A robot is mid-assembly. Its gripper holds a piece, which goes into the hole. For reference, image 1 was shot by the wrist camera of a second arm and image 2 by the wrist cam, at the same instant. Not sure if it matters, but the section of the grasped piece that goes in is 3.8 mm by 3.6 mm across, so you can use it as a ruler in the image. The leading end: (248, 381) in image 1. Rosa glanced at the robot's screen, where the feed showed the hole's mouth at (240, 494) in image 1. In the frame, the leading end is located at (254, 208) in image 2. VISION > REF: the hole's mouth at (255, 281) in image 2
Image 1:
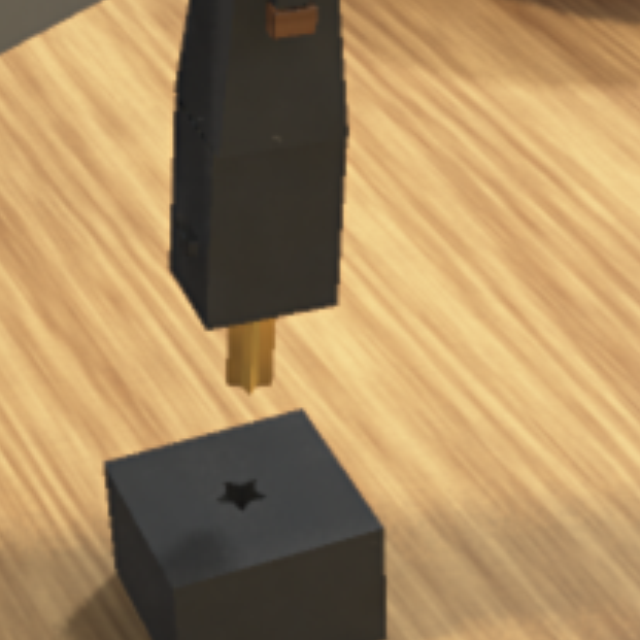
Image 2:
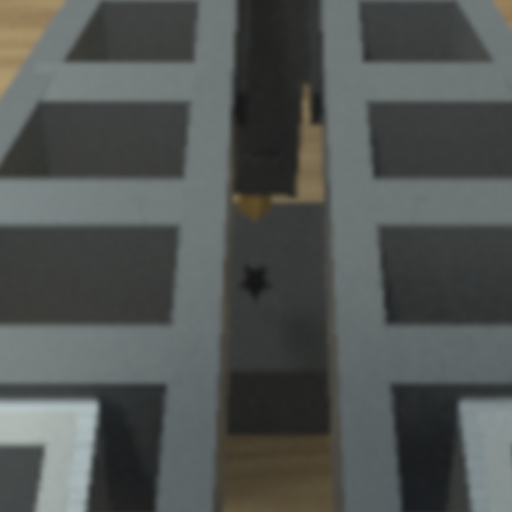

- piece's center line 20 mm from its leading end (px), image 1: (258, 170)
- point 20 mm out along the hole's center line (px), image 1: (226, 294)
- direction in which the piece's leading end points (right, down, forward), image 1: [-0.07, 0.78, 0.63]
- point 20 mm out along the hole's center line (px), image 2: (253, 169)
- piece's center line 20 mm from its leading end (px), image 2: (262, 77)
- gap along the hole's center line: 0.0112 m
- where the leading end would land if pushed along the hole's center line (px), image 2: (254, 268)
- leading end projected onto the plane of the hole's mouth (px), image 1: (255, 489)

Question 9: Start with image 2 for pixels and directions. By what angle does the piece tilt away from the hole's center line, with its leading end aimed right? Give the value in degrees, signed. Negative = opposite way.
-3

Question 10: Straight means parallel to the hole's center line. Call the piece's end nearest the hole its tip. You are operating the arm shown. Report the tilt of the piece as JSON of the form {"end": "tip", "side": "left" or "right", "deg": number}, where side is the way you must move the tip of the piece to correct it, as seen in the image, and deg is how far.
{"end": "tip", "side": "right", "deg": 3}

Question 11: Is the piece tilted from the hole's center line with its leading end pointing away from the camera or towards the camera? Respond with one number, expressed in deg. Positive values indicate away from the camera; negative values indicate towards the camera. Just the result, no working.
-4

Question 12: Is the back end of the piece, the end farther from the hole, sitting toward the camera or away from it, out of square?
Away from it

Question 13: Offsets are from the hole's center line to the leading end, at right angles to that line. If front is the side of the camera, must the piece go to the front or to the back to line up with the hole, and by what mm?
To the front, 1.4 mm.
